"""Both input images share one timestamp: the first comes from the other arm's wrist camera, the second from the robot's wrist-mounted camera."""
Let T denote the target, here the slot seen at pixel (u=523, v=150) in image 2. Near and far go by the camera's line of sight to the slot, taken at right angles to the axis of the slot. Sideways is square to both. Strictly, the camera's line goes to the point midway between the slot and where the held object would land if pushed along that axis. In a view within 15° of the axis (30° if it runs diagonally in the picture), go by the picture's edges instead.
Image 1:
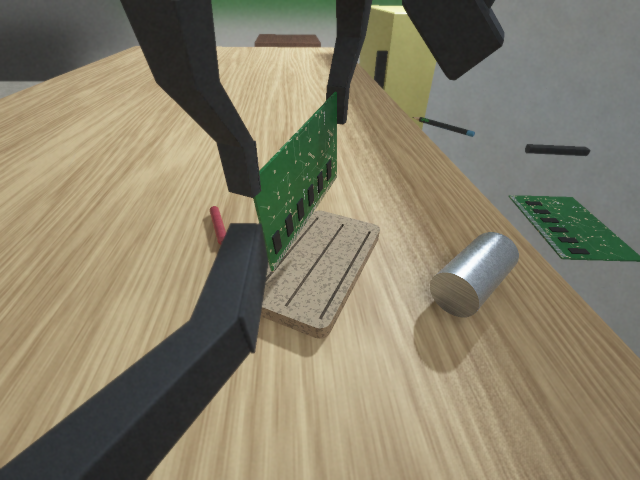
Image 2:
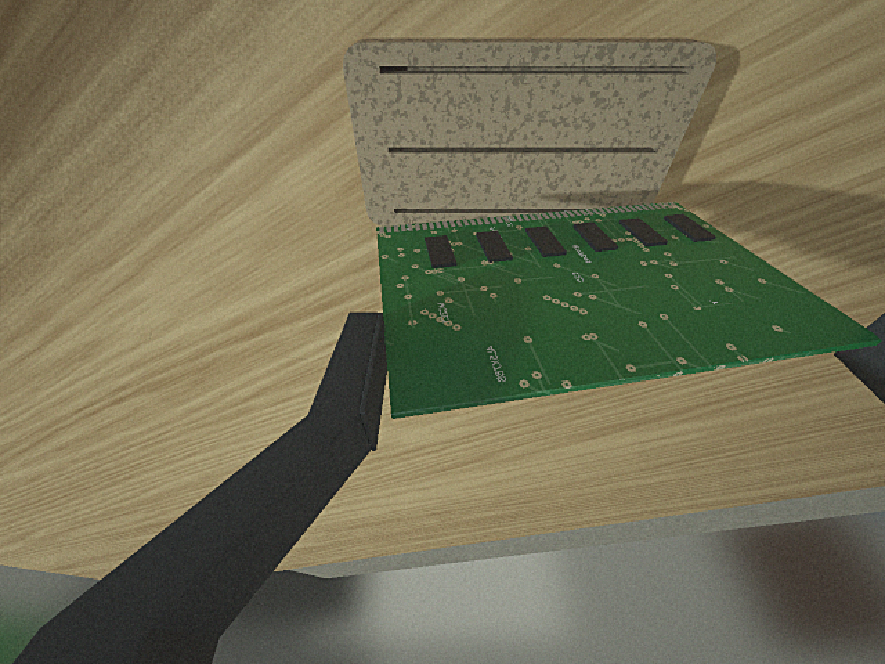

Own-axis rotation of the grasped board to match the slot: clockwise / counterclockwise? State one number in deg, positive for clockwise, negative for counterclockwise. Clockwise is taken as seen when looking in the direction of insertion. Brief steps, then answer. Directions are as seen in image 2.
Across its leading end, its midline runs from (384, 228) to (667, 204)
Matched to the slot, that would run from (384, 228) to (667, 204)
So it's rolled about 0°
Final answer: 0
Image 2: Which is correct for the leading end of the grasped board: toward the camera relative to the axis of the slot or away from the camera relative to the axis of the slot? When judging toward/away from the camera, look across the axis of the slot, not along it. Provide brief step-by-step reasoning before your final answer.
Image 2: leading end at (533, 215), slot at (523, 150)
Image 1: leading end at (308, 218), slot at (318, 259)
Let g be the gap along the axis, d the offset away from image 2's camera, and s the offset to the right in image 2
s ≈ -4.8 mm
In image 2 it looks 17.4 mm out along the axis: 0.37 g + 0.93 d + 0.04 s = 17.4
In image 1 it looks 26.2 mm out along the axis: 0.76 g - 0.08 d - 0.65 s = 26.2
Solving: g = 31.1 mm, d = 6.6 mm
Final answer: away
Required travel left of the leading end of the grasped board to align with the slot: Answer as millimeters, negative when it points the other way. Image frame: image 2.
-4.8
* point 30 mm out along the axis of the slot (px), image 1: (319, 223)
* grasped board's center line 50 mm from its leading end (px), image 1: (302, 149)
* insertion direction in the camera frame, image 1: [-0.02, 0.79, 0.61]
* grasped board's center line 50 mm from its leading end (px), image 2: (622, 330)
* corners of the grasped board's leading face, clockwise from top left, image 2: (384, 225), (668, 201), (666, 206), (385, 231)
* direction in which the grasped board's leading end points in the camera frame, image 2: [-0.17, -0.69, 0.70]
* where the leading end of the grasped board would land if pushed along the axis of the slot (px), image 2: (517, 174)
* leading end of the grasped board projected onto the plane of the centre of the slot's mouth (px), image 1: (308, 255)
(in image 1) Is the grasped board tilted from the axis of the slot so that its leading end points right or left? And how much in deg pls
right, 3°
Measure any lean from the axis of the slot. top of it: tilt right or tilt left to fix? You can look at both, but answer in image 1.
right
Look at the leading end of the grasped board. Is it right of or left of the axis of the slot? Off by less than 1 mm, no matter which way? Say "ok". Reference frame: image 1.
left
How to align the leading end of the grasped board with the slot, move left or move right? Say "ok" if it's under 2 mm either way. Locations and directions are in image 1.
right
